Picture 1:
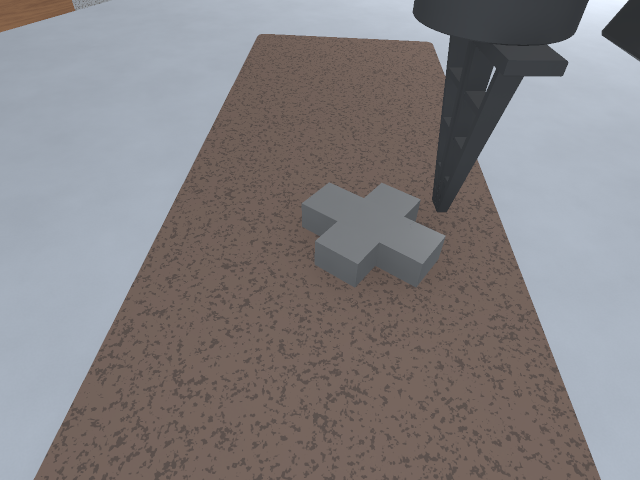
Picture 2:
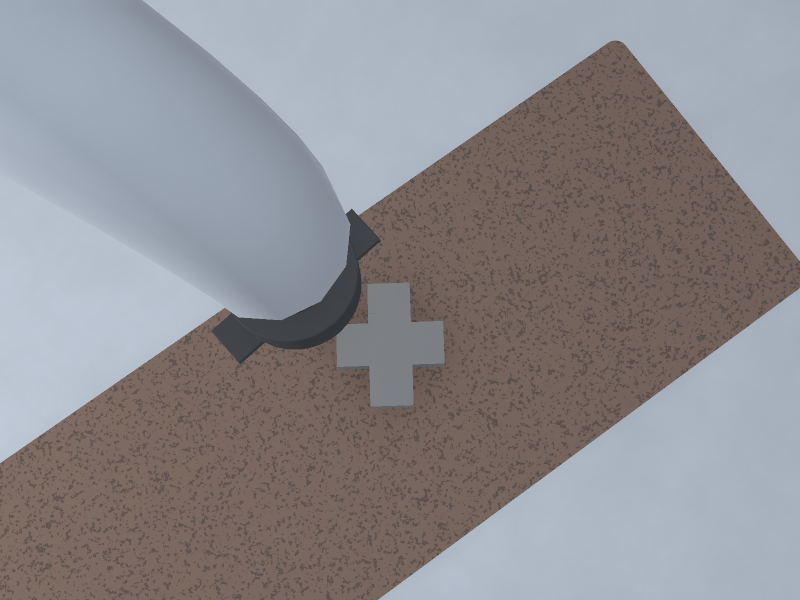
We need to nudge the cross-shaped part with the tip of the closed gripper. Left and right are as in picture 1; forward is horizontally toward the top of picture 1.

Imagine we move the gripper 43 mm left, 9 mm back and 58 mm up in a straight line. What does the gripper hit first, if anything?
Nothing
